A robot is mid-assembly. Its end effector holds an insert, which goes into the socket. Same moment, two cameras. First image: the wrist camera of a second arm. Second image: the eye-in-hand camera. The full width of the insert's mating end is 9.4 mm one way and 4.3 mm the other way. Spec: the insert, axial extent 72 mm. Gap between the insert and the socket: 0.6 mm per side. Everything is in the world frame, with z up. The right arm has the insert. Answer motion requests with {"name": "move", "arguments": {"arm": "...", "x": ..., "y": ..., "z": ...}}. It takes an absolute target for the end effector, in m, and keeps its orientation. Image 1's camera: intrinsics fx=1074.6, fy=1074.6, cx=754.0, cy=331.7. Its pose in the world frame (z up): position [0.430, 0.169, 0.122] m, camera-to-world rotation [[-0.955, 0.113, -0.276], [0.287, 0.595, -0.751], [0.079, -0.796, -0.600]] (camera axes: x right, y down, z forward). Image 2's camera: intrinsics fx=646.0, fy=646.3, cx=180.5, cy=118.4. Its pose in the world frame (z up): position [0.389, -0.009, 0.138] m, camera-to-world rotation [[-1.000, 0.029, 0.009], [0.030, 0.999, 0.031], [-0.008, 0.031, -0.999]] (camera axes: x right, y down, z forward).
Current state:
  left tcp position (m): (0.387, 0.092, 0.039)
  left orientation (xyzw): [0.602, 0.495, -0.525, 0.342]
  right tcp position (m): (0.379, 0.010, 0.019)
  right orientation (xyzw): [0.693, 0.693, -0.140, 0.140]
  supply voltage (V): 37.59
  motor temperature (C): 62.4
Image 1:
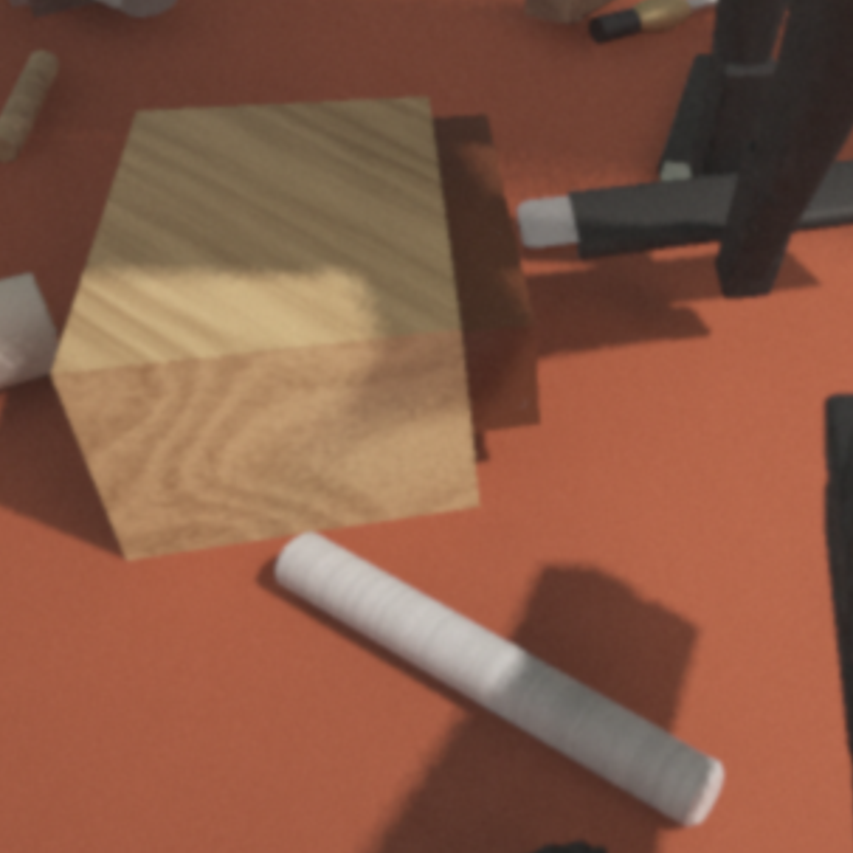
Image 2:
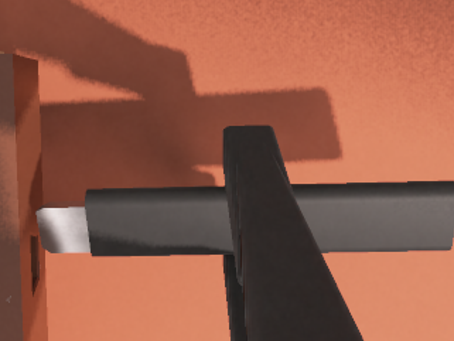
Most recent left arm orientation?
[0.602, 0.495, -0.525, 0.342]
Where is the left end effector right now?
(0.387, 0.092, 0.039)
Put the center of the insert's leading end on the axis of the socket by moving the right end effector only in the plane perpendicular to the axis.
{"name": "move", "arguments": {"arm": "right", "x": 0.379, "y": 0.017, "z": 0.016}}
